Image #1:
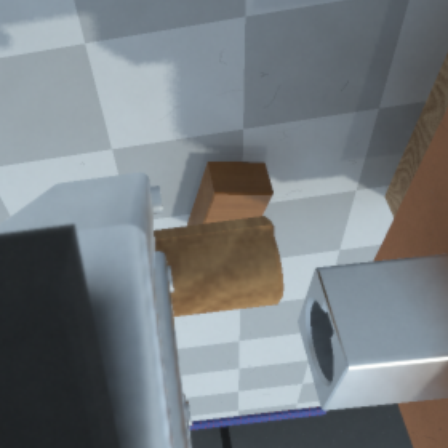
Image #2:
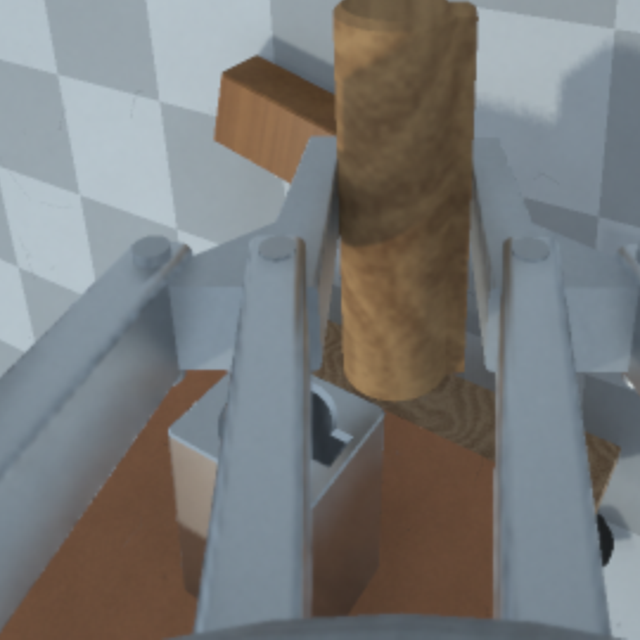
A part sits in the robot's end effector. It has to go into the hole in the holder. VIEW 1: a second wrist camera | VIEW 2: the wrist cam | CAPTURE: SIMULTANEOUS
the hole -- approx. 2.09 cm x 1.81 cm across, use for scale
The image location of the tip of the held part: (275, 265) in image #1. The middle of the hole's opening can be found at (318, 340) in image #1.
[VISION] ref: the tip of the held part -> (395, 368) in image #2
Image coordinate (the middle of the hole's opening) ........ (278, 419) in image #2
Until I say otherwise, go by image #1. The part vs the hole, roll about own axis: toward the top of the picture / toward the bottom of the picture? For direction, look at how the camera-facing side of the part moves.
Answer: Up
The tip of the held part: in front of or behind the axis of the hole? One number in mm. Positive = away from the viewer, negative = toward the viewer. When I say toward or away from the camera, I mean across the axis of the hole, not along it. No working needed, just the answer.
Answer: -8.3
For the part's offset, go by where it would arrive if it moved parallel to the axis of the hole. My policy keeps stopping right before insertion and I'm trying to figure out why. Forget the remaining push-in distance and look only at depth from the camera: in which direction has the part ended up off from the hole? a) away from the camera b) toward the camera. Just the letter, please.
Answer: b
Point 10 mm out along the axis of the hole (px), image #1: (275, 345)
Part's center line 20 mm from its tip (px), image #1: (186, 276)
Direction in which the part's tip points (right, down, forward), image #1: [0.99, -0.13, -0.06]
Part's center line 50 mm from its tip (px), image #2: (394, 96)
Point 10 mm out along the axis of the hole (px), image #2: (276, 374)
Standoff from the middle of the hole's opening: 8.9 mm
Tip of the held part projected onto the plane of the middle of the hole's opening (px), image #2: (393, 407)
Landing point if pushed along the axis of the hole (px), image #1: (315, 260)
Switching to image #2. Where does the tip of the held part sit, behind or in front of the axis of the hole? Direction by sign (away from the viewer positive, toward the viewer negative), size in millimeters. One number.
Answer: 2.0
